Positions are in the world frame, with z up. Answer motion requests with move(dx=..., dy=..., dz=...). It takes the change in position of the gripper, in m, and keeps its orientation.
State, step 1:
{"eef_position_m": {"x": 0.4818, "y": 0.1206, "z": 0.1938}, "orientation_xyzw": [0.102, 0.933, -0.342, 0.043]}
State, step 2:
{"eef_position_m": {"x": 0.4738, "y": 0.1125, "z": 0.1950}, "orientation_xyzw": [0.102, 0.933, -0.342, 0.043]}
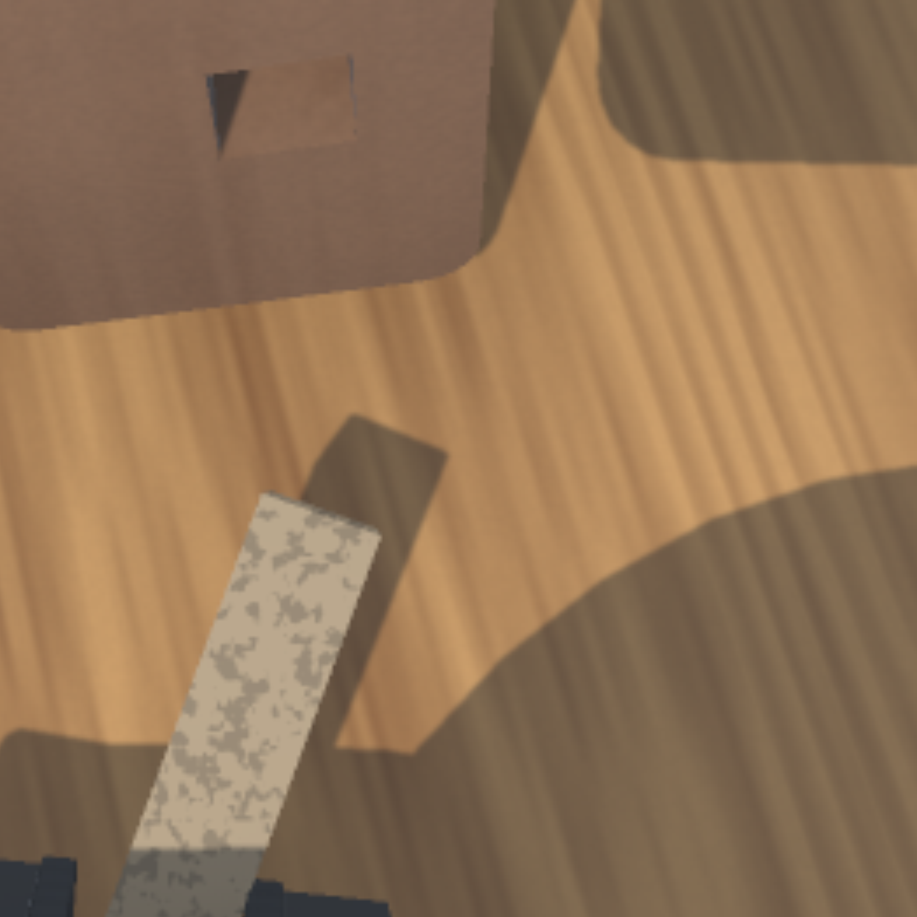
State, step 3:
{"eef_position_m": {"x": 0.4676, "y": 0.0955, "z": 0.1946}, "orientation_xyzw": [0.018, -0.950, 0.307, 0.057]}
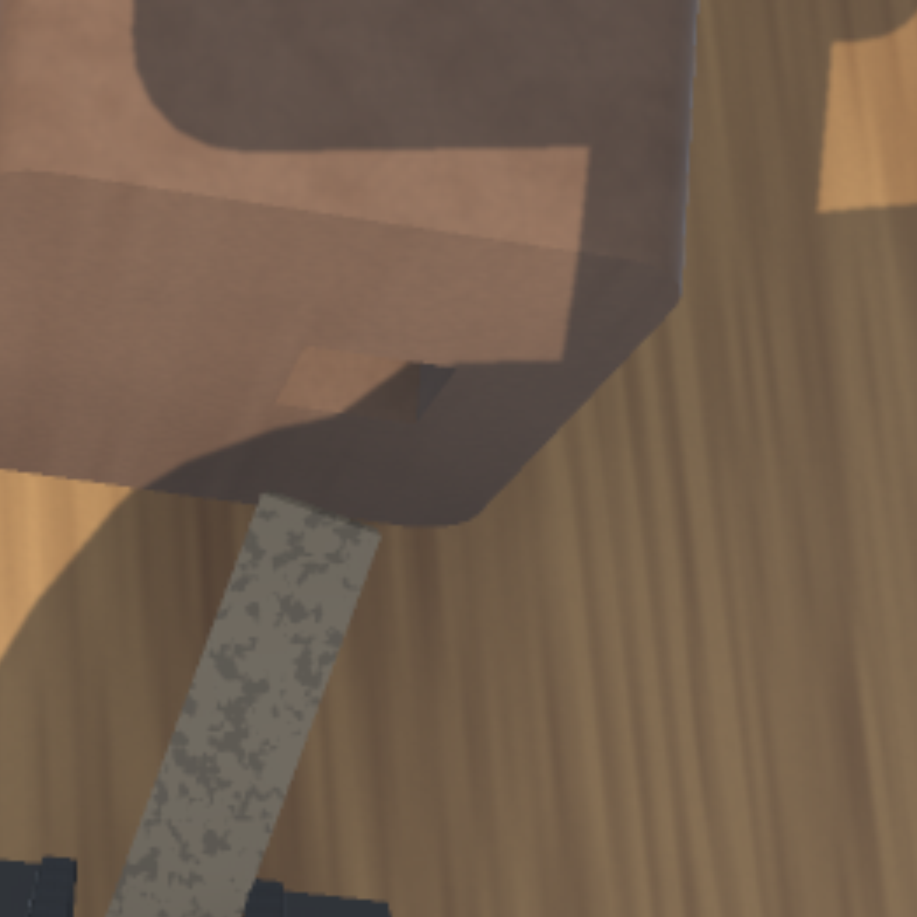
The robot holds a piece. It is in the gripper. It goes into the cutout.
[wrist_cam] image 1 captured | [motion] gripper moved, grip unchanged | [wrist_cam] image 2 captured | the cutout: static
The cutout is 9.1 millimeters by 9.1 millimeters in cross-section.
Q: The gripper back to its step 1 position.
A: move(dx=0.0142, dy=0.0251, dz=-0.0008)
